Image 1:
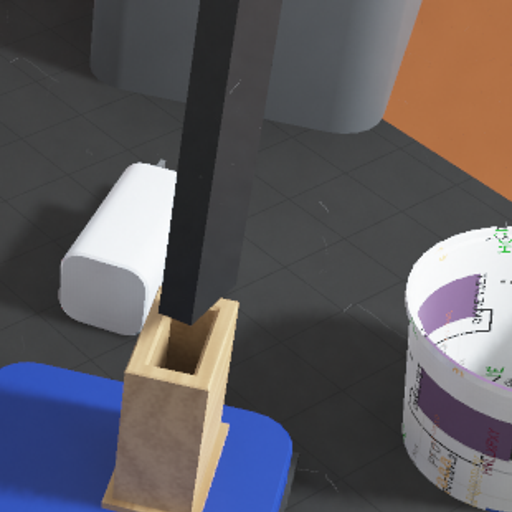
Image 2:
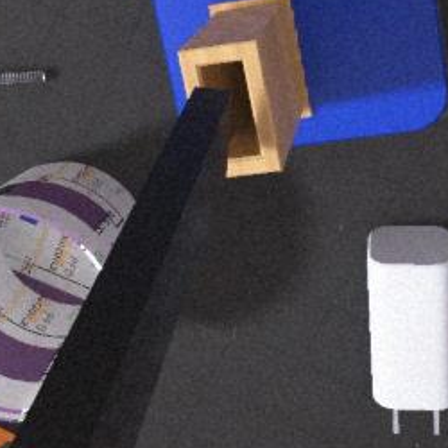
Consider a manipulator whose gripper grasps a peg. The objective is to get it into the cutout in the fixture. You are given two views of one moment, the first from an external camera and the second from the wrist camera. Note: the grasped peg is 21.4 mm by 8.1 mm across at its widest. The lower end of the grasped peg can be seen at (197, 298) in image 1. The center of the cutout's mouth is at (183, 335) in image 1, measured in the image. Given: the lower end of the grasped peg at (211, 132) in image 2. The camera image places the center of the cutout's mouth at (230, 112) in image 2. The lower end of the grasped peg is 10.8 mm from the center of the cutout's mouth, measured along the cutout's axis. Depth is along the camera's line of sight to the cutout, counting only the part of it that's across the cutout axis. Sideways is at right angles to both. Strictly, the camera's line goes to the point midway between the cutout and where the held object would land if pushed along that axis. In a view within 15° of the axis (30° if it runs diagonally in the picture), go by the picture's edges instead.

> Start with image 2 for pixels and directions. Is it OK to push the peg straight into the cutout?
No. Tilt the peg's back end 5° left and 5° towards the camera, pivoting on its tip. Turn it 16° counterclockwise, as seen from its back end. Shift the peg 1.3 mm right and 1.6 mm towards the camera. Then push it straight in.
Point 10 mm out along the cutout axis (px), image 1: (187, 300)
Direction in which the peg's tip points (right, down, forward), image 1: [-0.05, 0.81, 0.58]
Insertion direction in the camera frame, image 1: [-0.02, 0.74, 0.68]
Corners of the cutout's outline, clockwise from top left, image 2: (199, 67), (241, 61), (260, 156), (218, 161)
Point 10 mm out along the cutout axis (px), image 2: (220, 128)
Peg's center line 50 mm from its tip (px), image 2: (146, 287)
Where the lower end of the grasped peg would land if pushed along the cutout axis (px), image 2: (222, 114)
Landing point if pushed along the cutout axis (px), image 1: (192, 335)
